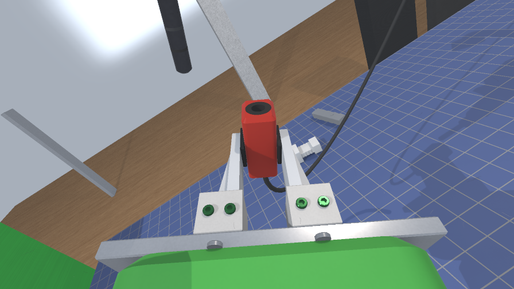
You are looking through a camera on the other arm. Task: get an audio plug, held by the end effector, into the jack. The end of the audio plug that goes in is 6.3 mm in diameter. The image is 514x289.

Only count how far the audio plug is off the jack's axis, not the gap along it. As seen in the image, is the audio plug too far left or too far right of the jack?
Too far left
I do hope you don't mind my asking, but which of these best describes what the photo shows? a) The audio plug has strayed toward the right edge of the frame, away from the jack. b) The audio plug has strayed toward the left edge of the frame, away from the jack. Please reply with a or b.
b
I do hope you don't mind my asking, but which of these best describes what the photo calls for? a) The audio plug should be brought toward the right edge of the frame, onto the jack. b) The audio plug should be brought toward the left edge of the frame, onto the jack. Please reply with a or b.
a
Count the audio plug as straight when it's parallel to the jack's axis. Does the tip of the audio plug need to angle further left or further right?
Further right
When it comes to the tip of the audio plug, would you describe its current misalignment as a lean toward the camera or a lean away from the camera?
Away
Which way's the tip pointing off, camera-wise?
Away from the camera.
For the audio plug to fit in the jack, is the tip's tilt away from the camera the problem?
Yes
